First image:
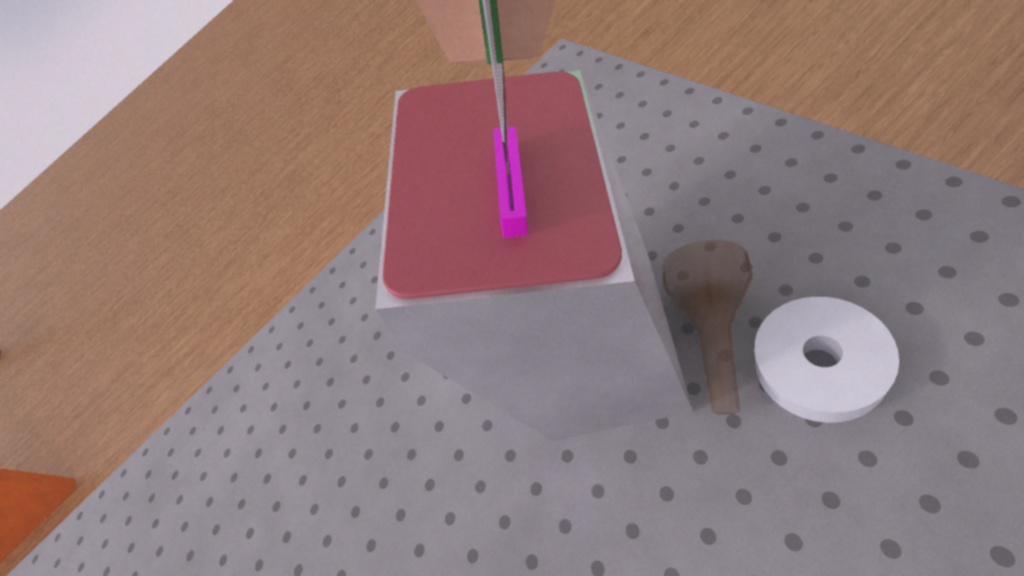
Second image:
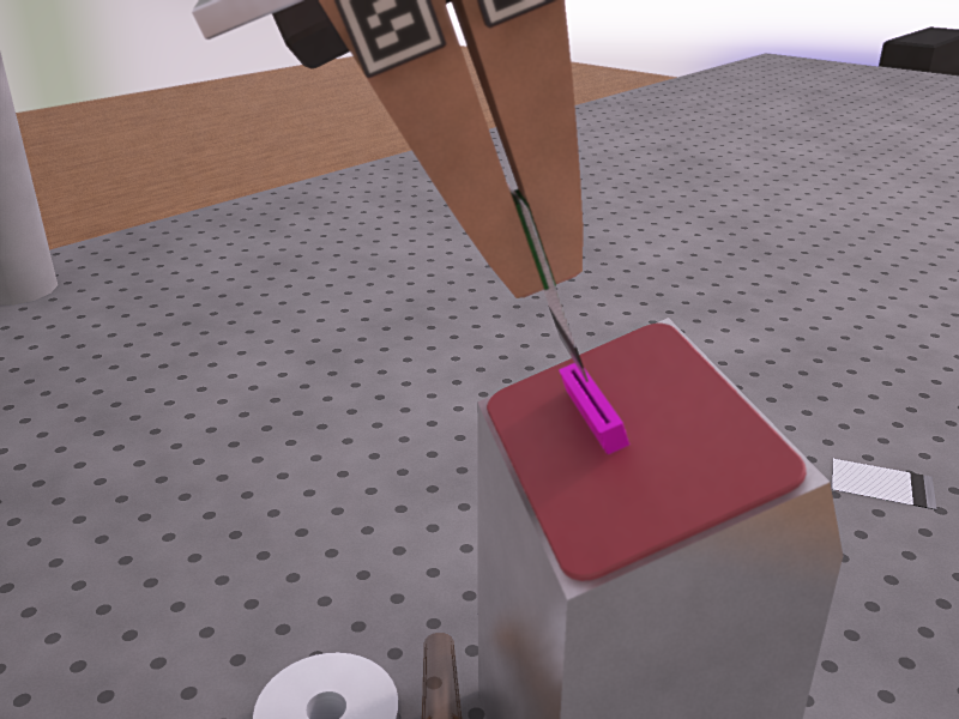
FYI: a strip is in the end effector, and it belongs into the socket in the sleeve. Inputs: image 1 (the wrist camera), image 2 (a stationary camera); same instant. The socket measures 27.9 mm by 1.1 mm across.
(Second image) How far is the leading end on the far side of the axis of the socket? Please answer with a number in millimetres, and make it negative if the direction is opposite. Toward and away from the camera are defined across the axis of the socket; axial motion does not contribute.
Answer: -0.2

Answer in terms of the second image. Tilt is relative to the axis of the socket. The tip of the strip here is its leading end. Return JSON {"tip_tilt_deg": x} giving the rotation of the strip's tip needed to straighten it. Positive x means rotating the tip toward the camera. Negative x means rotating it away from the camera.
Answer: {"tip_tilt_deg": -5}

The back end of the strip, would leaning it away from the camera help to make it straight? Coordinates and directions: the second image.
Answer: No

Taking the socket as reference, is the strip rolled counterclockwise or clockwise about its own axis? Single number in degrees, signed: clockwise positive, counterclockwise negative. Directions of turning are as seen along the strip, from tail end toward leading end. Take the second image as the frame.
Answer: +3

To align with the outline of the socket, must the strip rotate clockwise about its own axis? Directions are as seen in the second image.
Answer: No
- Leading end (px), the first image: (506, 130)
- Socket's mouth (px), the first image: (508, 169)
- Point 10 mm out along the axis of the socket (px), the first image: (504, 138)
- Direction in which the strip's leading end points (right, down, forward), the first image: [0.07, 0.47, 0.88]
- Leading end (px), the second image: (573, 358)
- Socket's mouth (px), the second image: (588, 394)
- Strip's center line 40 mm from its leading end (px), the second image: (523, 216)
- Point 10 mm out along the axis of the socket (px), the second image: (578, 364)
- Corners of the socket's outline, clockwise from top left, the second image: (570, 370), (573, 369), (609, 421), (605, 423)
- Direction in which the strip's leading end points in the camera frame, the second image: [0.34, 0.83, 0.44]
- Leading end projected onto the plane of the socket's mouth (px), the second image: (586, 396)
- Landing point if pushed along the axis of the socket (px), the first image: (511, 168)
